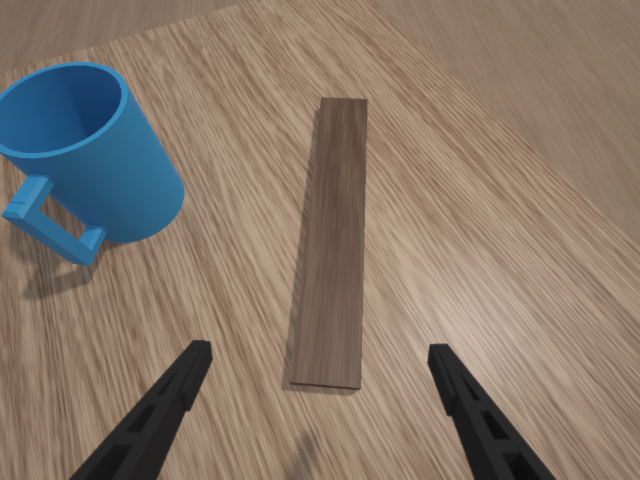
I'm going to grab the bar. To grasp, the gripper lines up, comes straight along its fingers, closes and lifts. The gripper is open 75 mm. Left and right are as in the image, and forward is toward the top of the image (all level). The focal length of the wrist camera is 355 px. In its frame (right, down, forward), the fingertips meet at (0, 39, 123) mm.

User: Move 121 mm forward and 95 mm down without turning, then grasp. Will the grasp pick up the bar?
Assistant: Yes

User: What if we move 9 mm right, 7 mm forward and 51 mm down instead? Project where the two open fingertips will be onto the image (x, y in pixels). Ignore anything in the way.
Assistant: (262, 356) and (418, 358)

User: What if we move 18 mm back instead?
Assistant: (204, 405) and (435, 409)

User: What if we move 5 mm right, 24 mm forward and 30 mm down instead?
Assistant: (248, 308) and (413, 310)

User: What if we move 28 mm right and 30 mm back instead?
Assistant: (289, 448) and (535, 453)
